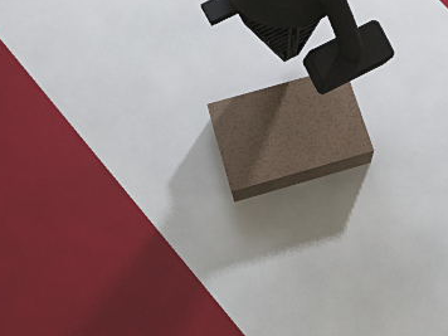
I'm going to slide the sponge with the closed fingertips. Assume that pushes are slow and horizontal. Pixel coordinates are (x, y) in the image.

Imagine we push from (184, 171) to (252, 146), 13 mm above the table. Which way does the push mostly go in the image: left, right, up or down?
right

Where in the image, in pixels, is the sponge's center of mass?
(289, 133)

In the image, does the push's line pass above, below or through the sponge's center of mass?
Through it

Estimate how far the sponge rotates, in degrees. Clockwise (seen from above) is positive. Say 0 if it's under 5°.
0
